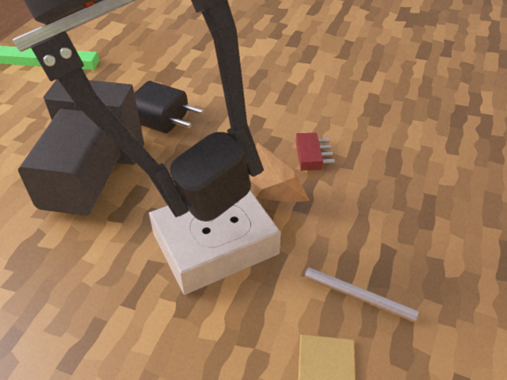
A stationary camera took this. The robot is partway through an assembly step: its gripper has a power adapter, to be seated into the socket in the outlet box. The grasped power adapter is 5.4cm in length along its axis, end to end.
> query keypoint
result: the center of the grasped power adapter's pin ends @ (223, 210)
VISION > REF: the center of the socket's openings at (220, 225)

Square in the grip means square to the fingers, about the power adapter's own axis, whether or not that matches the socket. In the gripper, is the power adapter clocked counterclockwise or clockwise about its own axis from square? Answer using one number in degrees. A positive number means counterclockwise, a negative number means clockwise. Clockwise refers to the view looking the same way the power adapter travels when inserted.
11

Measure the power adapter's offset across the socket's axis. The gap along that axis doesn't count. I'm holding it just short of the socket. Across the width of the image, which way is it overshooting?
To the right.

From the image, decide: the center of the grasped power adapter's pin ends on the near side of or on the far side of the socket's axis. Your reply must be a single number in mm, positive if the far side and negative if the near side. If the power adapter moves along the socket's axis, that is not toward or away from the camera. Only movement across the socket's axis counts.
1

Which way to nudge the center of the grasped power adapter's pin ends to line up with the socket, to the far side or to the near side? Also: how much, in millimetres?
1 mm to the near side

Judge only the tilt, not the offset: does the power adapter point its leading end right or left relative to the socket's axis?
Right

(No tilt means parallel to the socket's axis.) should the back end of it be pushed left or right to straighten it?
right

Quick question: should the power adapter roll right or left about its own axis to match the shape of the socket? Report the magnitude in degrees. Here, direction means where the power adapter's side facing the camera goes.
11 deg left

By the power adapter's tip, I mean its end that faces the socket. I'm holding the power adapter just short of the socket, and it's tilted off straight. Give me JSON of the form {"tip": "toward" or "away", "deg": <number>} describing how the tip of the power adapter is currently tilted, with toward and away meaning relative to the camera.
{"tip": "away", "deg": 11}

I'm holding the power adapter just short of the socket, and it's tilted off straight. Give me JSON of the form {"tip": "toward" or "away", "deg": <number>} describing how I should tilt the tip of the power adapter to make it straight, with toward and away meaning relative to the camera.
{"tip": "toward", "deg": 11}

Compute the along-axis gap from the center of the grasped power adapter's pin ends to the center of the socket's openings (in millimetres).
12

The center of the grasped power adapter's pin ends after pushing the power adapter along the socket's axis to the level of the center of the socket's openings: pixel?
(224, 223)

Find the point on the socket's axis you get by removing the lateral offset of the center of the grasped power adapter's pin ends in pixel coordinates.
(219, 211)
